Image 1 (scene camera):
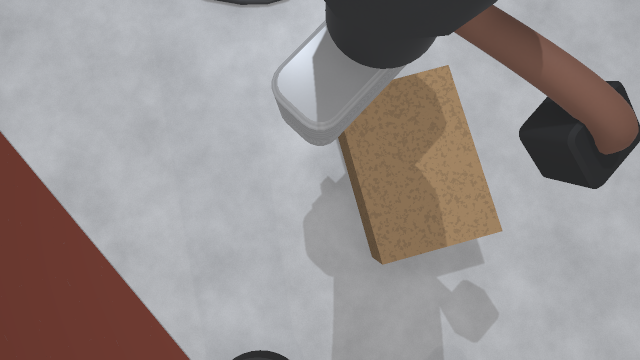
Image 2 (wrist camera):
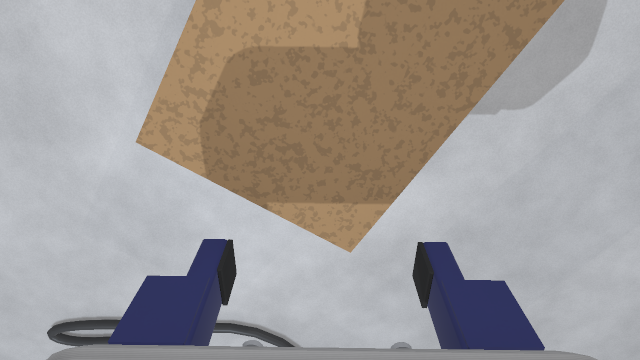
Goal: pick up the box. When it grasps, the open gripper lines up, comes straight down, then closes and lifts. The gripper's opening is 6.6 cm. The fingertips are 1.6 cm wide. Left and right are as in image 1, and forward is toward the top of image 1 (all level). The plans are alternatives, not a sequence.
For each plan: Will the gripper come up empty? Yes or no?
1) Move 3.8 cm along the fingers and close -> Yes
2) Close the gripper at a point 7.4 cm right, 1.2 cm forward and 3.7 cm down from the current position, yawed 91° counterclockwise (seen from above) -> Yes
